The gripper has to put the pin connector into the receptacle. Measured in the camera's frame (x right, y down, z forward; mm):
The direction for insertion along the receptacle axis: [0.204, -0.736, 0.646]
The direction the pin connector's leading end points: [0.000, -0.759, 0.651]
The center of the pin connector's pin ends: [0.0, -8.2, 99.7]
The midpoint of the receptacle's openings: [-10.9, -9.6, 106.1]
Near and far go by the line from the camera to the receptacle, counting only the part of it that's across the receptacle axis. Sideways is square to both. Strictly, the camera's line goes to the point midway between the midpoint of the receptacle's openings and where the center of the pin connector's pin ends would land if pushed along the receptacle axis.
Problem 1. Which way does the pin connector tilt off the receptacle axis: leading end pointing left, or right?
Left

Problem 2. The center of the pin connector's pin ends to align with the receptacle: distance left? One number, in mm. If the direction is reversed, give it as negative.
10.3

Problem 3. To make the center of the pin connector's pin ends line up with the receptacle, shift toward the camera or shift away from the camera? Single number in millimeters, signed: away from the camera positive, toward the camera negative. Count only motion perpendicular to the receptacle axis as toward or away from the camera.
6.9
